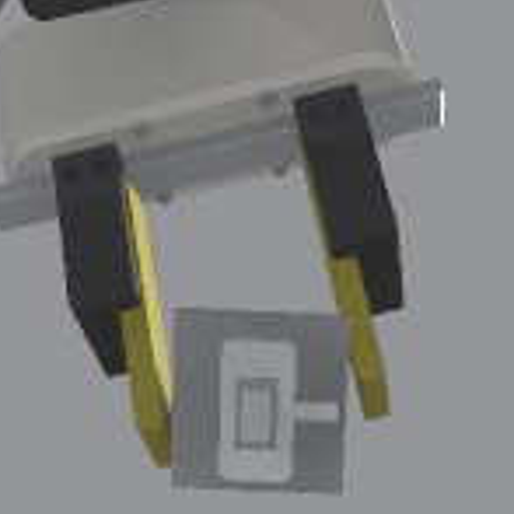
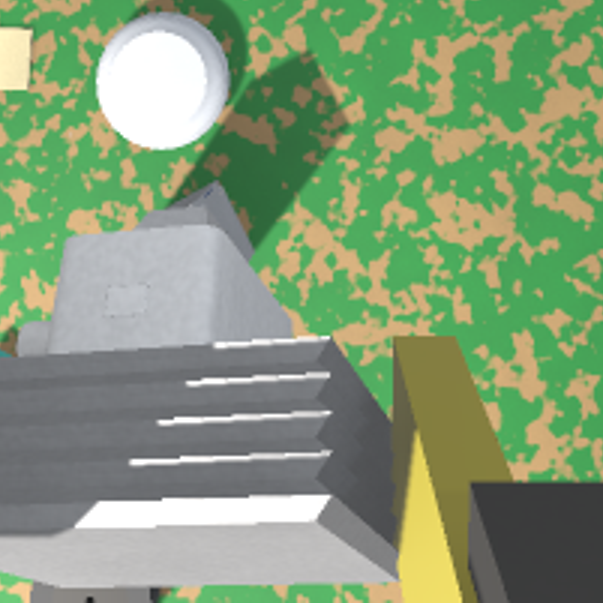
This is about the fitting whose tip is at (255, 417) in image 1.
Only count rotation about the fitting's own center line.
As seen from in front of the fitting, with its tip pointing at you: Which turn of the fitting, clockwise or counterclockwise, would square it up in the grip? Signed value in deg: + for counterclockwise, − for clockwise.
15.3
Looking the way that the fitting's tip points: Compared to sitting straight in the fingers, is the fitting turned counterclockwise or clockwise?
counterclockwise
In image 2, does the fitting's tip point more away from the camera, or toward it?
away
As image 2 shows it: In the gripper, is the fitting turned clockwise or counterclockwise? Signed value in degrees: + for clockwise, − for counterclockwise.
-15.3
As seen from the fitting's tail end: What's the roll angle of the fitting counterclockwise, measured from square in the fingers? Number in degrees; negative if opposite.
15.3
